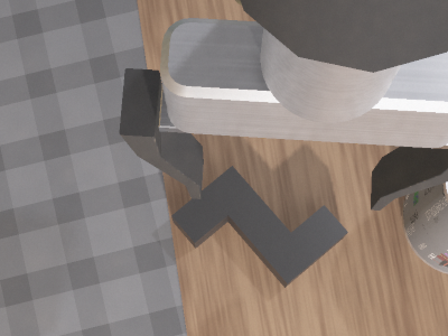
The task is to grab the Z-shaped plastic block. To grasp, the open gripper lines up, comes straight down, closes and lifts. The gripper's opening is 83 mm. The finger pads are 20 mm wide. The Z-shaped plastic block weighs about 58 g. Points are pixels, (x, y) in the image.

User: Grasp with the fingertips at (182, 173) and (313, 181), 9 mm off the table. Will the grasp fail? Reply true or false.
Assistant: true
